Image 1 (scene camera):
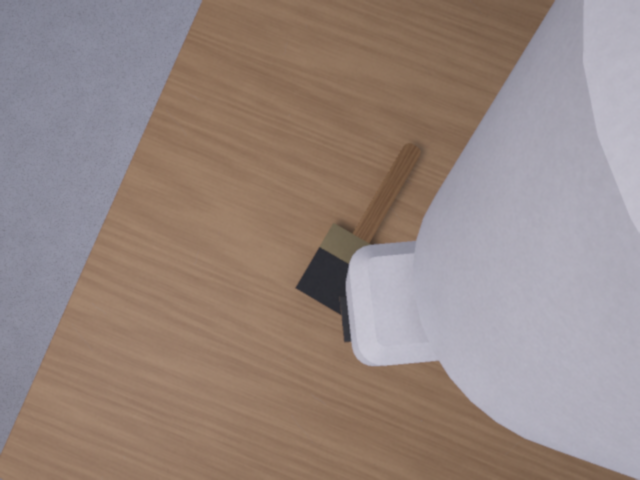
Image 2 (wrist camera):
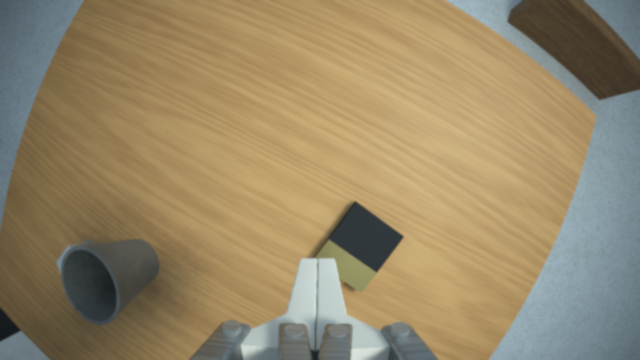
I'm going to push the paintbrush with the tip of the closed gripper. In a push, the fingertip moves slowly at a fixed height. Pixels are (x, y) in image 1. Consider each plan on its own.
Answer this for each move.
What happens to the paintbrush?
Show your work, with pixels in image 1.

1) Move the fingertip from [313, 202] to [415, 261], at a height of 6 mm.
Center of mass: [357, 243]
Looking along the push, its line passes 13 mm left of the center of mass.
Pushing on the left turns it clockwise.
Answer: It slides, and turns clockwise by about 45° (seen from above).

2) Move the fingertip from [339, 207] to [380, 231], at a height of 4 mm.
Center of mass: [357, 243]
Looking along the push, its line passes 21 mm left of the center of mass.
Pushing on the left turns it clockwise.
Answer: It slides, and turns clockwise by about 20° (seen from above).

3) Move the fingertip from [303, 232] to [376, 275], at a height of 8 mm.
Center of mass: [357, 243]
Looking along the push, its line passes 17 mm right of the center of mass.
Pushing on the right turns it counterclockwise.
Answer: It slides, and turns counterclockwise by about 35° (seen from above).

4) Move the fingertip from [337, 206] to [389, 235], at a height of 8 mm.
Center of mass: [357, 243]
Looking along the push, its line passes 21 mm left of the center of mass.
Pushing on the left turns it clockwise.
Answer: It slides, and turns clockwise by about 30° (seen from above).

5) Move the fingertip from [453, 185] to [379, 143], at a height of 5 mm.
Center of mass: [357, 243]
Looking along the push, its line passes 96 mm right of the center of mass.
Pushing on the right turns it counterclockwise.
Answer: It slides, and turns counterclockwise by about 20° (seen from above).
